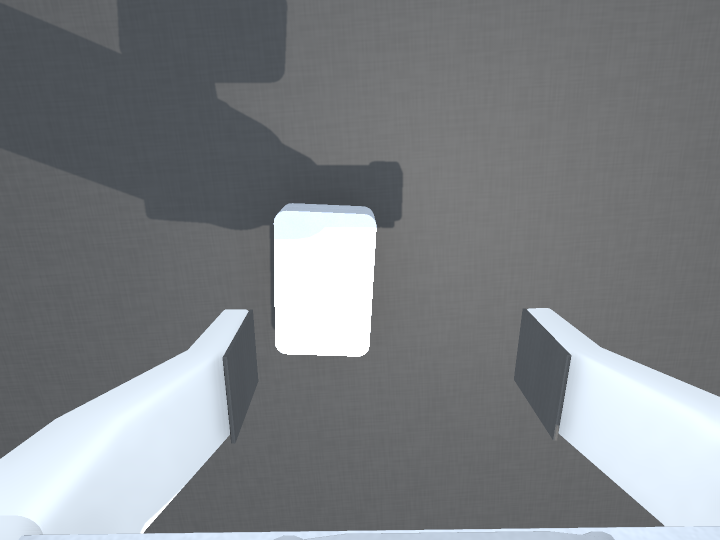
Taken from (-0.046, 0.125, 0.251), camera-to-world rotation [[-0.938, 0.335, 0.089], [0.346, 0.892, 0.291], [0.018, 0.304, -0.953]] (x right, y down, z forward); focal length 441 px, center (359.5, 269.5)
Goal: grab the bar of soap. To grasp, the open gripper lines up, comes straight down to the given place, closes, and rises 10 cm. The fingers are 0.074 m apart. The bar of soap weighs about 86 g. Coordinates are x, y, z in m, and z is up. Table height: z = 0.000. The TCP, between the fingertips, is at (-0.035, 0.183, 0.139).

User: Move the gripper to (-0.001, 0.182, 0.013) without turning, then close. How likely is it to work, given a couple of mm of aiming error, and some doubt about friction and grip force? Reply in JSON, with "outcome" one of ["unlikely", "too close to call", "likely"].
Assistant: {"outcome": "likely"}

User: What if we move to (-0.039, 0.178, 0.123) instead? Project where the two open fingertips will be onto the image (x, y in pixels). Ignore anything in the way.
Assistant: (272, 302) and (509, 302)

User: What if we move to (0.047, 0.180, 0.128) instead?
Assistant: (23, 404) and (256, 402)
